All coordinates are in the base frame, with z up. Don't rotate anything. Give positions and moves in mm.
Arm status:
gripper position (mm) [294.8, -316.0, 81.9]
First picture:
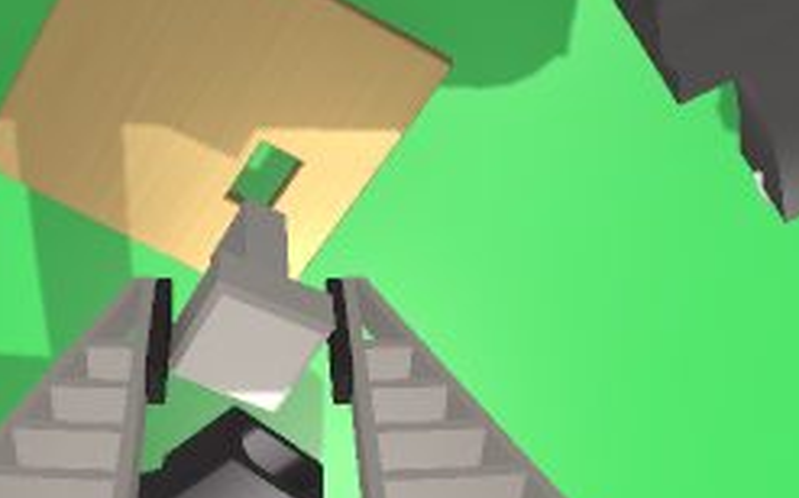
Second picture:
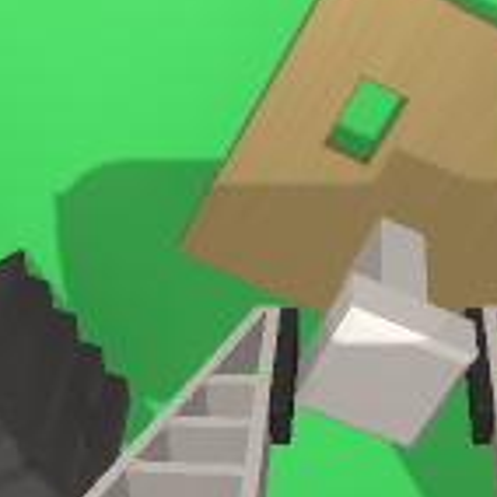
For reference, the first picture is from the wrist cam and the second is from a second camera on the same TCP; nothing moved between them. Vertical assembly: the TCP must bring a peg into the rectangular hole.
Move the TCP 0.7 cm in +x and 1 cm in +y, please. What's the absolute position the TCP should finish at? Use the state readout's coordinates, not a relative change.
[301.8, -306.0, 81.9]
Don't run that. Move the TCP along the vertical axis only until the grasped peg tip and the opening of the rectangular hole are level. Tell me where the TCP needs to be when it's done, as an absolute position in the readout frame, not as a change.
[294.8, -316.0, 55.7]
